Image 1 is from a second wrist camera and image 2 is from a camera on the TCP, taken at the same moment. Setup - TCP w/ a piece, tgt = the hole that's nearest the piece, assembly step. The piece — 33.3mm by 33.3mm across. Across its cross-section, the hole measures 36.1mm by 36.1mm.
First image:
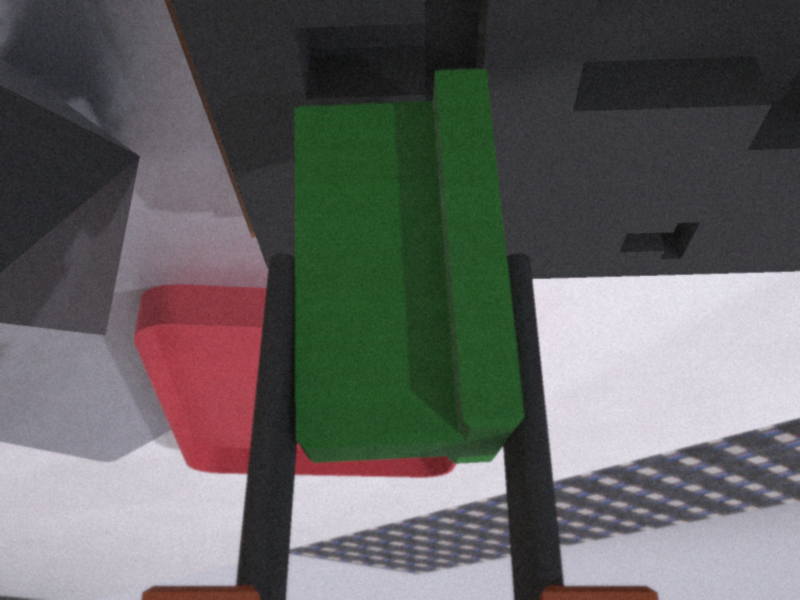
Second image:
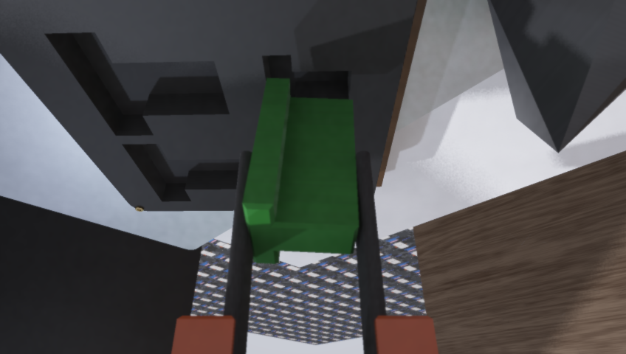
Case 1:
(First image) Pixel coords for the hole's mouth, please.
[391, 62]
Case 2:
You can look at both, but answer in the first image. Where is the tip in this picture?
[388, 123]
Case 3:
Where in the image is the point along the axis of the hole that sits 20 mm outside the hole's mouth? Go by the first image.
[392, 141]
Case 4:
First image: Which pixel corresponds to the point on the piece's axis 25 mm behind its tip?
[394, 243]
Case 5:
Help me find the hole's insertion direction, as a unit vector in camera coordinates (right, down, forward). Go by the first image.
[-0.01, -0.88, 0.48]
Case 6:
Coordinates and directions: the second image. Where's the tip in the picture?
[310, 111]
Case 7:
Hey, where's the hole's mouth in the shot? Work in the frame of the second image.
[308, 88]
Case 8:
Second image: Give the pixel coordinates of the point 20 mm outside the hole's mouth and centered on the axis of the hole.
[308, 123]
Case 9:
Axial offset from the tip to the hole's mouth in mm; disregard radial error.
15 mm
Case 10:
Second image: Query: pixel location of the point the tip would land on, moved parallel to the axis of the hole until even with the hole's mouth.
[310, 86]
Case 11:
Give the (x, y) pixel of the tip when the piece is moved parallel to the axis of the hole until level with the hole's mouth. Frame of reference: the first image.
[388, 65]
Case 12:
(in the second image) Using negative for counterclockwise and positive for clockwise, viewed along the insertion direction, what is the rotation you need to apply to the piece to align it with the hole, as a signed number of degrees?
-2°
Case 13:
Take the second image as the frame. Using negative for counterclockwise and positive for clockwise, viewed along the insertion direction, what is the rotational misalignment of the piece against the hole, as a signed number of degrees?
+2°
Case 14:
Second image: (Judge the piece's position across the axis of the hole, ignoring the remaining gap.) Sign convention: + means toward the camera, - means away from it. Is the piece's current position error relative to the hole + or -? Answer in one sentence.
The error is +.
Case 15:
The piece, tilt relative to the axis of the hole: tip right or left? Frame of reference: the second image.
right
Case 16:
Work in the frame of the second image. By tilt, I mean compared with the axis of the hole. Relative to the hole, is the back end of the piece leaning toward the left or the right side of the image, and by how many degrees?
Toward the left side, 2 degrees
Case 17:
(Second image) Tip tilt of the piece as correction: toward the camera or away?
As correction, the tip should be tilted 8° toward the camera.
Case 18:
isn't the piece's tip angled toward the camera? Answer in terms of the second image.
no
